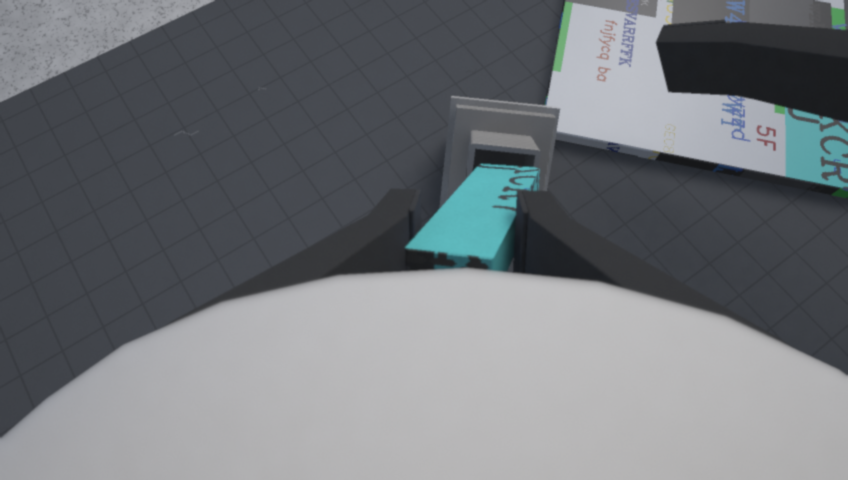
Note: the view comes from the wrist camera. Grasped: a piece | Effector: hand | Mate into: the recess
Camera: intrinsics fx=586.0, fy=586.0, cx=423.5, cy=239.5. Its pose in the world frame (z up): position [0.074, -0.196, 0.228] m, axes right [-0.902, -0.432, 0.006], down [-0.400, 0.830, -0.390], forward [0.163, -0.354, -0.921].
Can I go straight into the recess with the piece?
Not yet. Swing the piece's rear end 14° right and 4° up in the image, pivoting on its tip. Twist it 6° clockwise, as seen from its rear end. Shift the piece 2 mm left and 2 mm up in the image. Then slide it straight in.
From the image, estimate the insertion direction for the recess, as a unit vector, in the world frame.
[0.21, -0.63, -0.74]
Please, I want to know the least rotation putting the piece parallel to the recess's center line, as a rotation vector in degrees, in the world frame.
[8, -8, 9]
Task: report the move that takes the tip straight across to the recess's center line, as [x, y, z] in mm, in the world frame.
[2.1, -0.8, 1.2]
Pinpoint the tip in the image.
(508, 182)
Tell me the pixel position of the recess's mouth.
(502, 169)
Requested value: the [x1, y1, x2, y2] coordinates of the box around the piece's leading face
[479, 163, 540, 201]
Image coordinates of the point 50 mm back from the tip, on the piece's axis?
(473, 237)
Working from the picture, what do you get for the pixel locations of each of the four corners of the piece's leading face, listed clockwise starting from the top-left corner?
(479, 163), (540, 167), (537, 201), (479, 197)
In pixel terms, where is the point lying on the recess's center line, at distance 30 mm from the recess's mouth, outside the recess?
(508, 190)
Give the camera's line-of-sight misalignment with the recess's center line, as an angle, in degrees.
12°
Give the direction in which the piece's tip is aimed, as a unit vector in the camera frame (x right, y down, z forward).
[0.31, -0.36, 0.88]
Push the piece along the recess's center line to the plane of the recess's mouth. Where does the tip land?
(506, 175)
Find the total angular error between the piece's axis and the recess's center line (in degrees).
14°
